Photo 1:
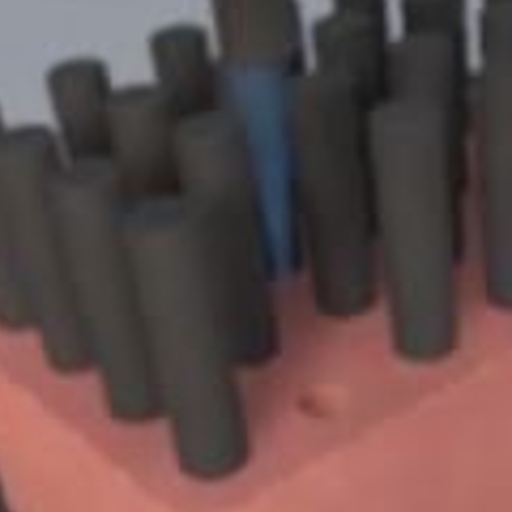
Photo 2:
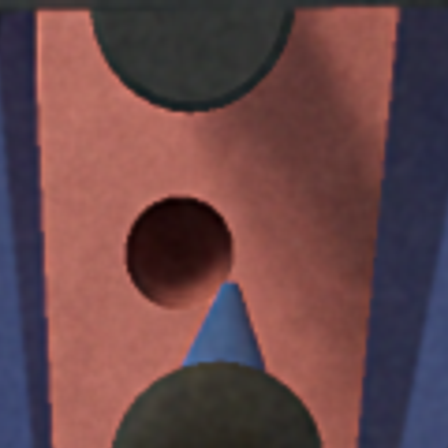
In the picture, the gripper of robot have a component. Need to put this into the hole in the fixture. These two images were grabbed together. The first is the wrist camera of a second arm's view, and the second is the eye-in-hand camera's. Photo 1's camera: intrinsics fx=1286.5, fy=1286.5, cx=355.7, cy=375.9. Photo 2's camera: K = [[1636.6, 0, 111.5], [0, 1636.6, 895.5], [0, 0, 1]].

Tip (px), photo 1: (285, 282)
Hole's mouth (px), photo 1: (326, 401)
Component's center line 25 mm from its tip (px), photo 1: (273, 181)
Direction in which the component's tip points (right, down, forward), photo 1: [0.07, 0.83, 0.56]
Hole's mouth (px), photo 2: (179, 254)
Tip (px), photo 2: (230, 292)
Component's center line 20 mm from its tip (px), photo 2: (226, 346)
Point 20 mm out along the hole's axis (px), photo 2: (178, 292)
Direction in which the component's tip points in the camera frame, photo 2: [0.08, -0.56, 0.83]
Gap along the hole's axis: 31.6 mm
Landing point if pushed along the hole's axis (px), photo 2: (225, 231)
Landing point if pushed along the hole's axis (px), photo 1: (303, 398)
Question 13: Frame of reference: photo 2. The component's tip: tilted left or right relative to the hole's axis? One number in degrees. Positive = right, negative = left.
2.2
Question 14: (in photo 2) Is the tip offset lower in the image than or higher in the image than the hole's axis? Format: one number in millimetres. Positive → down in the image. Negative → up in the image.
-2.6
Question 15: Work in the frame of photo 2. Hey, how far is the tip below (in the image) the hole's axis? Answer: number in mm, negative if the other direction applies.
-2.6
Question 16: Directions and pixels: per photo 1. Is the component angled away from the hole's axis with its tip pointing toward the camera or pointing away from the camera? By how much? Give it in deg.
Away, 1.2 degrees
